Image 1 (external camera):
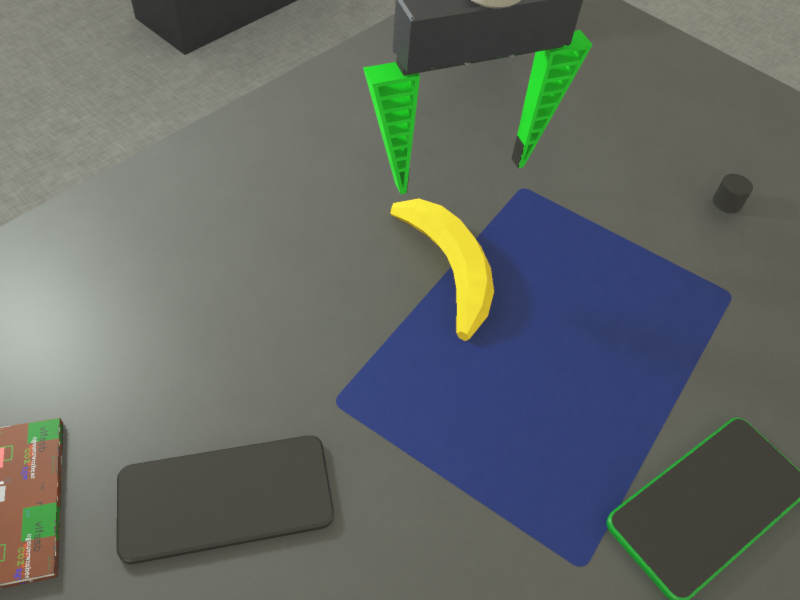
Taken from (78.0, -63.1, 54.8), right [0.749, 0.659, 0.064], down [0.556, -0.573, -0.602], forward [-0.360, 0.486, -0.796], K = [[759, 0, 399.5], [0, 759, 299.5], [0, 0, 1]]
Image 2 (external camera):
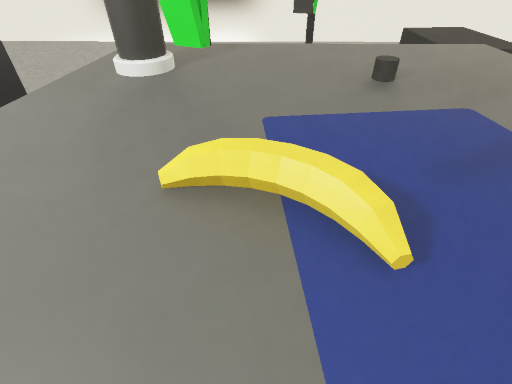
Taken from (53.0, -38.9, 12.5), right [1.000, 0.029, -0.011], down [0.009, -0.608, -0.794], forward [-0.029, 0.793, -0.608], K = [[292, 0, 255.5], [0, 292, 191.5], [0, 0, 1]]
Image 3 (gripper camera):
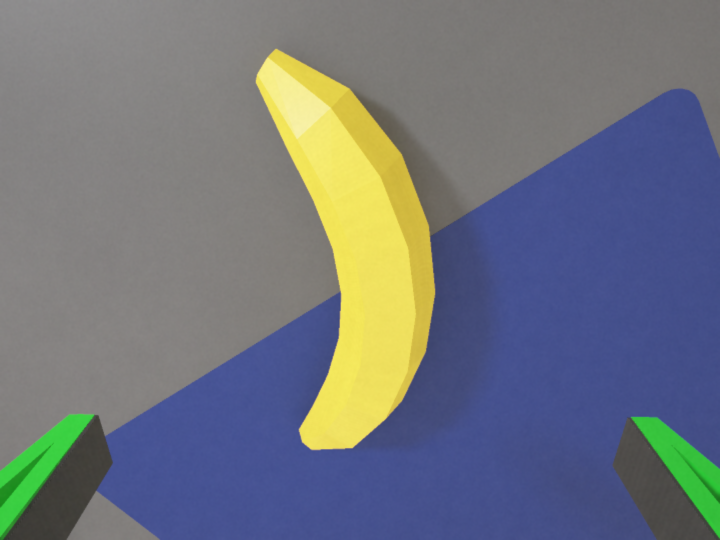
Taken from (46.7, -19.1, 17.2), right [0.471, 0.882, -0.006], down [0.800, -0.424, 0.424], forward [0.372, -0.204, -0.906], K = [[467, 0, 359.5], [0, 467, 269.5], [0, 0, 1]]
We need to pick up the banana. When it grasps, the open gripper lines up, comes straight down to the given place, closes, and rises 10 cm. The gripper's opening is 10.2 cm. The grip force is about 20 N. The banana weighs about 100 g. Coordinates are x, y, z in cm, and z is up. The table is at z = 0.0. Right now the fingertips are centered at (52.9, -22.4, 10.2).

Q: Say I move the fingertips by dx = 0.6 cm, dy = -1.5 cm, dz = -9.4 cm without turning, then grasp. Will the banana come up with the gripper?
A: Yes.

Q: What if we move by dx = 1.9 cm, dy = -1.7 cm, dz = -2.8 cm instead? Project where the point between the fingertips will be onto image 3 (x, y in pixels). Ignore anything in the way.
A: (342, 431)
